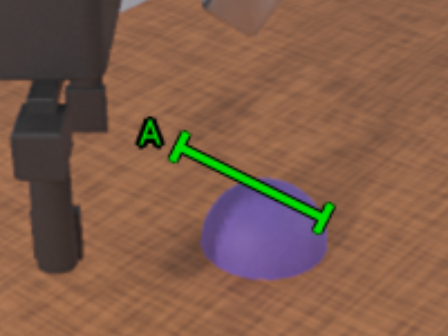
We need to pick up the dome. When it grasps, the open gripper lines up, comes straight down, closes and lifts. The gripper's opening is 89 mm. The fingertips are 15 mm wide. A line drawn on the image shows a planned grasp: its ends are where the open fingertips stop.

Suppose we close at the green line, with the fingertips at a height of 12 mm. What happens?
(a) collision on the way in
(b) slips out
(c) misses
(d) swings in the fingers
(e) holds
a
